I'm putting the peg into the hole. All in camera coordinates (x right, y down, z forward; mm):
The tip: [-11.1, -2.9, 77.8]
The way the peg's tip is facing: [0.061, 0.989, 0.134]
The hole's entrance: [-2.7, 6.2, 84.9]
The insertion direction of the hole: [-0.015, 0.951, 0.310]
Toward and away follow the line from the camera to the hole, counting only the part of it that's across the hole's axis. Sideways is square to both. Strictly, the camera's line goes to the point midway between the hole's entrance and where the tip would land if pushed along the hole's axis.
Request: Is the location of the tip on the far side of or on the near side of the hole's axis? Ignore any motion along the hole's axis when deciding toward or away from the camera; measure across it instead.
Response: Near side
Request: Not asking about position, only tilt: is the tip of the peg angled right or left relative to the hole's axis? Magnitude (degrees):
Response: Right, 3°
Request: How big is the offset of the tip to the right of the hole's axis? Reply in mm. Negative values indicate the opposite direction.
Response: -8.8
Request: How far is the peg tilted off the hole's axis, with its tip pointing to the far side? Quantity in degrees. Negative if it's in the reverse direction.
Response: -11
